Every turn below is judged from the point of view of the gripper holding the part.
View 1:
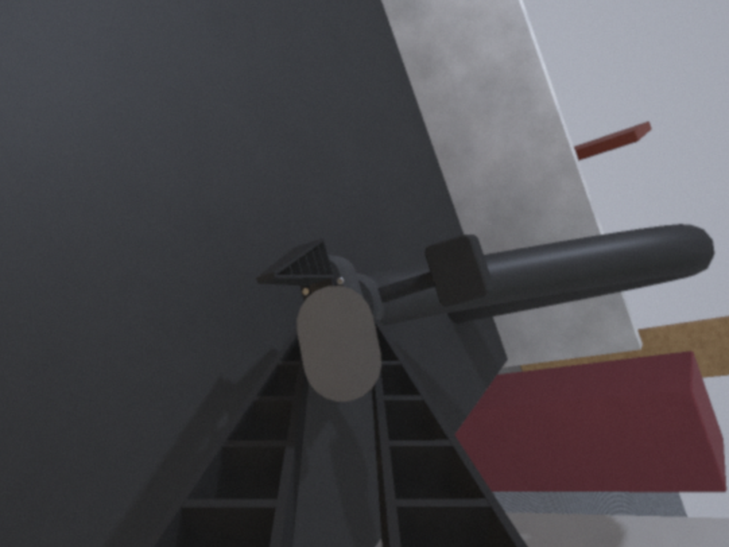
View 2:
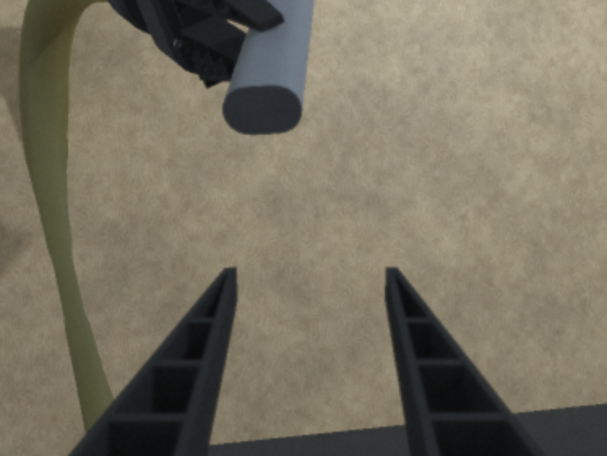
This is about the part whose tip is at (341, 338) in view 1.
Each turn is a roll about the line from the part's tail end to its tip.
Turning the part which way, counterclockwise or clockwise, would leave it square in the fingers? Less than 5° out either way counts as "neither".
clockwise
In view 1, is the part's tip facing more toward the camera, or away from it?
away
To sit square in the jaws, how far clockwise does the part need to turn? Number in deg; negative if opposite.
12
